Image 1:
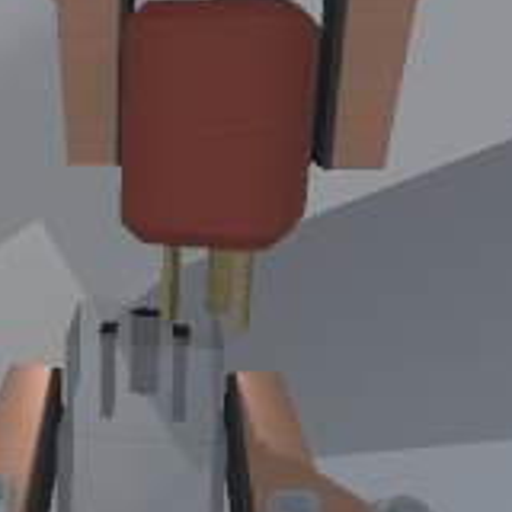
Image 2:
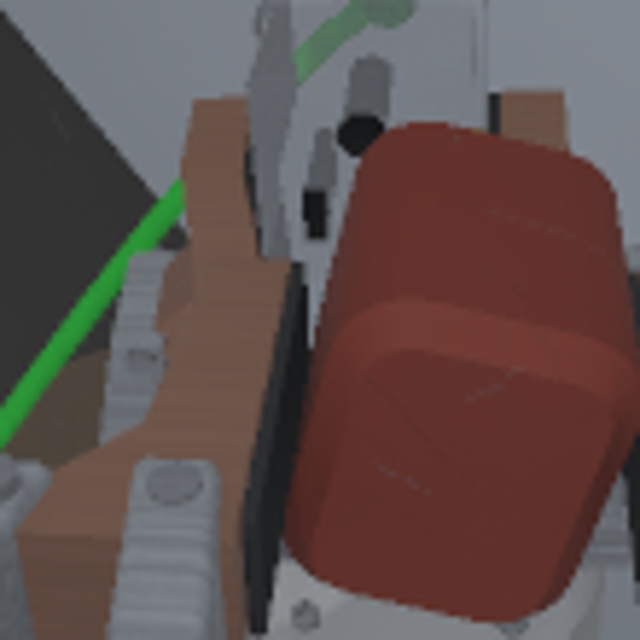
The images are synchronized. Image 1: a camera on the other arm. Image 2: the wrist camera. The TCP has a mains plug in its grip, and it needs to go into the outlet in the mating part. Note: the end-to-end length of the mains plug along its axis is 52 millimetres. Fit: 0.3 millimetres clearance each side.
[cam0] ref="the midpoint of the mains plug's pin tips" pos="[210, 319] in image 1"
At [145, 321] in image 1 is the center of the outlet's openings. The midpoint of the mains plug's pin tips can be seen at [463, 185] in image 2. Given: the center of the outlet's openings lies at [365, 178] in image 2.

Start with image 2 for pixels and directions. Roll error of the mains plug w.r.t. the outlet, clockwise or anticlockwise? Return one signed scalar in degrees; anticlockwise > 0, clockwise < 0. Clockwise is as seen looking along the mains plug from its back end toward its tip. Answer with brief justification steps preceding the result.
Across its tip, its midline runs from [404, 171] to [521, 199]
Matched to the outlet, that would run from [403, 185] to [523, 185]
So it's rolled about 16° clockwise
Final answer: -16
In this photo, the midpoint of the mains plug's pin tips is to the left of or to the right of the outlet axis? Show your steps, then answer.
Tip at [463, 185], outlet at [365, 178]
Gap along the axis ≈ 0.9 mm
Pushed straight in, it lands at [463, 181]
Its miss has a component of 98.1 px to the right
Scale that way ≈ 8.39 px/mm
Offset = 98.1 / 8.39 = 11.7 mm
Final answer: right
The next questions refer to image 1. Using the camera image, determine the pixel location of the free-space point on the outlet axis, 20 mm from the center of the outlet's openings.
[148, 211]
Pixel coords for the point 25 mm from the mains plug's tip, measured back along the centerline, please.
[218, 178]
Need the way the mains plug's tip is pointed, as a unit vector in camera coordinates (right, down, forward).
[0.00, 0.96, 0.29]
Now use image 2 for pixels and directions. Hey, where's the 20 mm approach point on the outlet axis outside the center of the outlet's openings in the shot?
[351, 273]
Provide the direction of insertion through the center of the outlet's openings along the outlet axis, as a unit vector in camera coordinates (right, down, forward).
[0.10, -0.52, 0.85]
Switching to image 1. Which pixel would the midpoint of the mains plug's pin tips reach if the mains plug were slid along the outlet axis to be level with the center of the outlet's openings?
[210, 324]
